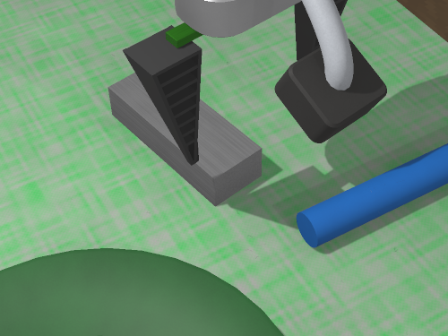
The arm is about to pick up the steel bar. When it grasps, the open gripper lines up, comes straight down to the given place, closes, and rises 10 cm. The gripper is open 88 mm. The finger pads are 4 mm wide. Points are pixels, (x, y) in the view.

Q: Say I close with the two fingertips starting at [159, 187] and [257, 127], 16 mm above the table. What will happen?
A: It swings in the fingers, since they grip too far from its center of mass.
